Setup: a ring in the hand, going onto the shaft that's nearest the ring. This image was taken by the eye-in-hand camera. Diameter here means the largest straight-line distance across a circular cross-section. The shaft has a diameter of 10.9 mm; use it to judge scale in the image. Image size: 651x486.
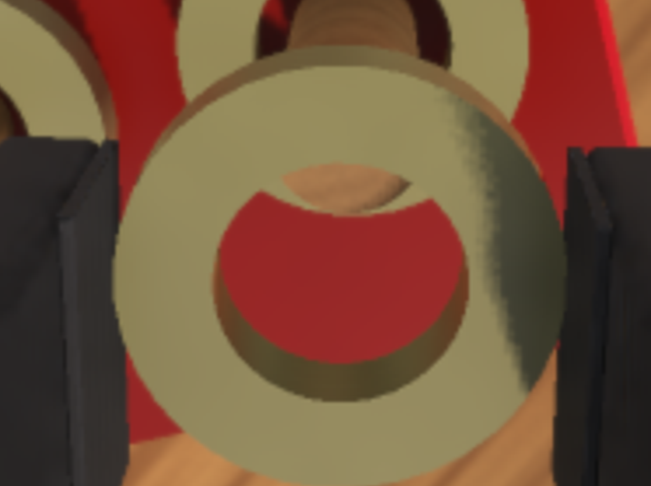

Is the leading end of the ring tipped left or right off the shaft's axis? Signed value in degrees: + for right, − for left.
-1

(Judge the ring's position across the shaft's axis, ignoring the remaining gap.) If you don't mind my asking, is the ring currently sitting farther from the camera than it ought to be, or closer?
farther

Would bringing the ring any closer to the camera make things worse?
No

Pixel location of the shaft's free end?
(348, 139)

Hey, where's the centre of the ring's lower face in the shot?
(340, 251)

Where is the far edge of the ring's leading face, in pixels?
(330, 444)

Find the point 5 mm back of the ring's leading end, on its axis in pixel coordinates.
(340, 279)

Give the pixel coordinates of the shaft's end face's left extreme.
(268, 134)

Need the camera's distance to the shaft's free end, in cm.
10.3 cm

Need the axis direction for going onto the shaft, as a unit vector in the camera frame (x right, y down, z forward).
[0.01, -0.27, 0.96]

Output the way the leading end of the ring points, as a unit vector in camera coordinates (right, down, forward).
[-0.01, -0.27, 0.96]

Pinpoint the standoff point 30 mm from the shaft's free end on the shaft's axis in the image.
(338, 322)

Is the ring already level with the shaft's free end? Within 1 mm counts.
Yes

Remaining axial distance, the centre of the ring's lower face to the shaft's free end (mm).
0.9 mm

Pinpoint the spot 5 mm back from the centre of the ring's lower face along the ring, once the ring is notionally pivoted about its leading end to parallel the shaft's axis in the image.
(339, 279)

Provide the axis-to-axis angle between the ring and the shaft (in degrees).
1 deg
